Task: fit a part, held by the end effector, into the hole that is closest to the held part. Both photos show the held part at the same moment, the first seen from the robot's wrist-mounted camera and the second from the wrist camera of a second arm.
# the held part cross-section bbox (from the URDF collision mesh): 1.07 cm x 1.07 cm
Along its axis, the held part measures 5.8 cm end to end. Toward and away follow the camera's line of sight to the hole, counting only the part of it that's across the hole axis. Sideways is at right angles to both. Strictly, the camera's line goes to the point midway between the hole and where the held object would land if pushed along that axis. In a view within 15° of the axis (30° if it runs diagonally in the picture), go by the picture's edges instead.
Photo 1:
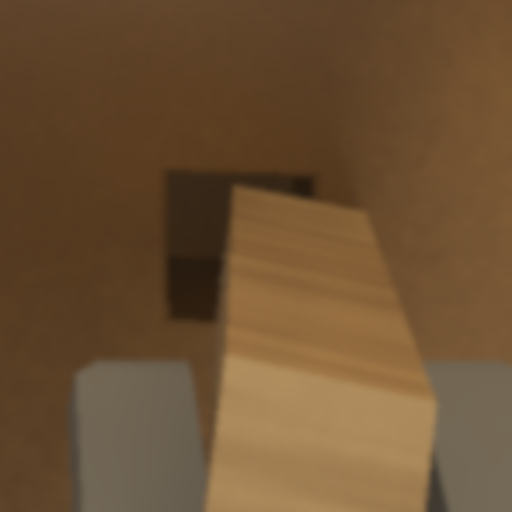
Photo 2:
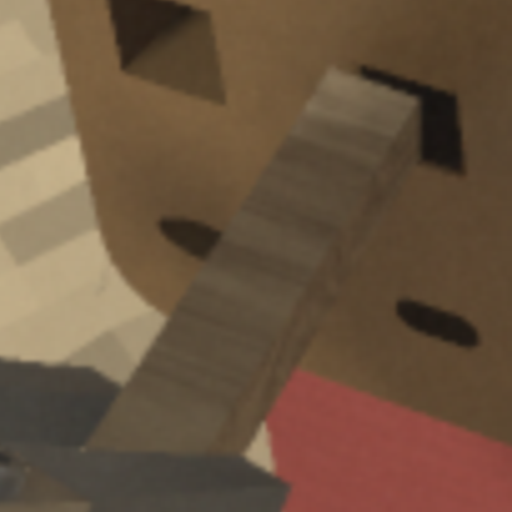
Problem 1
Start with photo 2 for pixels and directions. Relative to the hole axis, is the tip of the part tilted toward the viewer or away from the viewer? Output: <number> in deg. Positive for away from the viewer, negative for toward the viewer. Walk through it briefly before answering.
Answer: Tip at (375, 113)
30 mm back along its center line: (239, 334)
If it were straight, that would be at (217, 312)
The difference has a component of 5.4 px away from the viewer
At about 5.28 px/mm, that's 5.4 / 5.28 = 1.0 mm
Its tail end leans asin(1.0 / 30) = 2° that way, so its tip points toward the viewer
So: -2
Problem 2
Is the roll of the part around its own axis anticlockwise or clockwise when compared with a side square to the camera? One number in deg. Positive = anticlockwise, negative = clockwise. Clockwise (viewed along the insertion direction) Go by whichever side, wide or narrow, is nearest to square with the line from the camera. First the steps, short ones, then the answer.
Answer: Across its tip, its midline runs from (331, 98) to (419, 128)
Square to the camera, that would run from (334, 88) to (416, 138)
So it's rolled about 20° anticlockwise
So: 20
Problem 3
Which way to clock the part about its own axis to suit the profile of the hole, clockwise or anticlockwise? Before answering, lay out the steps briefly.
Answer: Across its tip, its midline runs from (331, 98) to (419, 128)
Matched to the hole, that would run from (332, 102) to (418, 124)
So it's rolled about 8° clockwise
So: anticlockwise
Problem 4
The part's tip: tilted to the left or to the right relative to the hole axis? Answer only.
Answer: left
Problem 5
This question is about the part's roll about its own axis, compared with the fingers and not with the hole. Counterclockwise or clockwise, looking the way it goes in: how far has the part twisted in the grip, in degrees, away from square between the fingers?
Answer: clockwise, 9 degrees
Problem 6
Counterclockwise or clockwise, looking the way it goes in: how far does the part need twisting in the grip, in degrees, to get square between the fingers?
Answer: counterclockwise, 9 degrees
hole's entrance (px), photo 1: (241, 250)
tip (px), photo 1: (290, 264)
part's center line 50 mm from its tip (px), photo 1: (311, 439)
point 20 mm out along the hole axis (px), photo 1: (260, 327)
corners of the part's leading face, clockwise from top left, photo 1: (234, 185), (365, 212), (349, 346), (217, 316)
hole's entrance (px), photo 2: (411, 121)
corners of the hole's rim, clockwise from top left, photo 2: (358, 66), (454, 96), (463, 176), (369, 146)
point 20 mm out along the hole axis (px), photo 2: (311, 250)
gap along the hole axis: 1.0 mm
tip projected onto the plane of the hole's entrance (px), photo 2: (379, 107)
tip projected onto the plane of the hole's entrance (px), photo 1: (289, 261)
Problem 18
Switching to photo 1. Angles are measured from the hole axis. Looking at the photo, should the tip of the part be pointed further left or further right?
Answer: It should be pointed further left.
